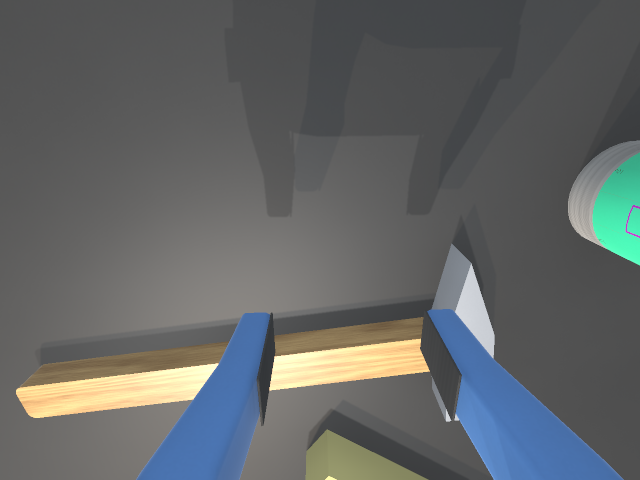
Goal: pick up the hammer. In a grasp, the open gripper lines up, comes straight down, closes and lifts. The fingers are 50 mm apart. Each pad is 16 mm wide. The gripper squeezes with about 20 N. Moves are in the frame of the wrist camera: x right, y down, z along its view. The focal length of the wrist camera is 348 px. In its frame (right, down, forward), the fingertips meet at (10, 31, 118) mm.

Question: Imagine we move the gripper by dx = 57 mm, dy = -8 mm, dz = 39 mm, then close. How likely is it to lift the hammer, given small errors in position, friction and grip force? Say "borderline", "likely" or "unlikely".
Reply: likely

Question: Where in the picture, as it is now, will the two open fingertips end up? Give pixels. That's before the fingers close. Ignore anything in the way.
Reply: (413, 292) and (524, 290)

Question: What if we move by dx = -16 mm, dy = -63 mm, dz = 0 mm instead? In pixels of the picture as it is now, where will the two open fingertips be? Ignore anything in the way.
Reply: (227, 146) and (375, 143)

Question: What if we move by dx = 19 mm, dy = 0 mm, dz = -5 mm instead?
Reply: (332, 336) and (485, 333)

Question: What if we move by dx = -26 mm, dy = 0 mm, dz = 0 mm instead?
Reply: (197, 332) and (345, 329)

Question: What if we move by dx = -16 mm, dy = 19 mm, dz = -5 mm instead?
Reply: (222, 394) and (376, 390)

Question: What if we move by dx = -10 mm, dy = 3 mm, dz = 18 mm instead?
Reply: (254, 328) and (382, 325)

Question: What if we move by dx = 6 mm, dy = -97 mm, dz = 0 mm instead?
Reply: (291, 44) and (439, 42)
